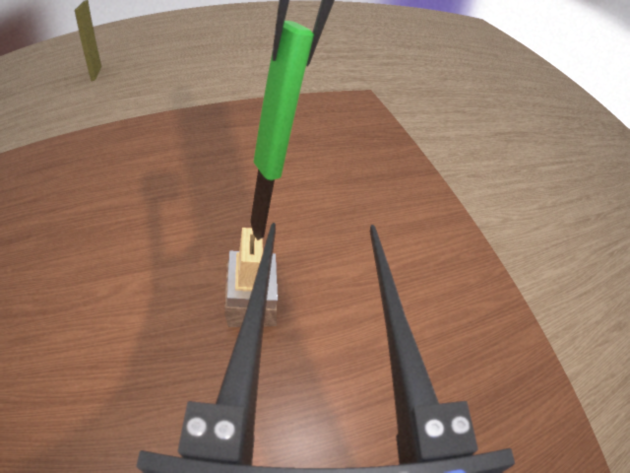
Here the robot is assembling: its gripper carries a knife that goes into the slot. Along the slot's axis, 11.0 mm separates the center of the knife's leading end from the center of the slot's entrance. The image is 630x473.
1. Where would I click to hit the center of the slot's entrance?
(252, 244)
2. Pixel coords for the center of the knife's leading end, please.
(255, 237)
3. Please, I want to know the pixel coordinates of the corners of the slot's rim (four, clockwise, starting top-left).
(249, 233), (254, 234), (254, 255), (249, 254)
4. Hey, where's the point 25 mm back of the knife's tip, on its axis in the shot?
(260, 210)
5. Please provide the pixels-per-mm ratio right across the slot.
1.4
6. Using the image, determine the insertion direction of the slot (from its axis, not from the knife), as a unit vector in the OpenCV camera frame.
[-0.24, 0.62, 0.75]
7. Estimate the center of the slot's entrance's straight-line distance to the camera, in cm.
26.3 cm
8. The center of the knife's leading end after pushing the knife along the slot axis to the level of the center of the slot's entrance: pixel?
(254, 246)
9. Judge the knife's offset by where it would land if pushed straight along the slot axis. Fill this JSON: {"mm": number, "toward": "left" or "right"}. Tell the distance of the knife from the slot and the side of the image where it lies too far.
{"mm": 2, "toward": "right"}
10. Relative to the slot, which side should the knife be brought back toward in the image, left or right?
Left
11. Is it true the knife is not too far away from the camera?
Yes
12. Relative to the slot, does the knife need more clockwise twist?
Yes.
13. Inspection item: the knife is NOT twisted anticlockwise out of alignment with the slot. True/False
False
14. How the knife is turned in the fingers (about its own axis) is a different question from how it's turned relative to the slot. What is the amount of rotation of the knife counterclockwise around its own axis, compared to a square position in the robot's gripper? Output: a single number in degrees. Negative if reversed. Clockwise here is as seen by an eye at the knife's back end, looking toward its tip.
25.5
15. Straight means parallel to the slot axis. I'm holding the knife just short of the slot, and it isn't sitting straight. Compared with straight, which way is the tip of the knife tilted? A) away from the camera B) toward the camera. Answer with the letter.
B
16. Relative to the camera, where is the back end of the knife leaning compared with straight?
Away from the camera
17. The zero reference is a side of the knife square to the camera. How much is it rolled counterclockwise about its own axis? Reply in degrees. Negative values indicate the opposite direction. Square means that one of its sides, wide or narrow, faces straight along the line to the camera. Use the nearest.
32.1
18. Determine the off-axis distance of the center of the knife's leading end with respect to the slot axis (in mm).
3 mm
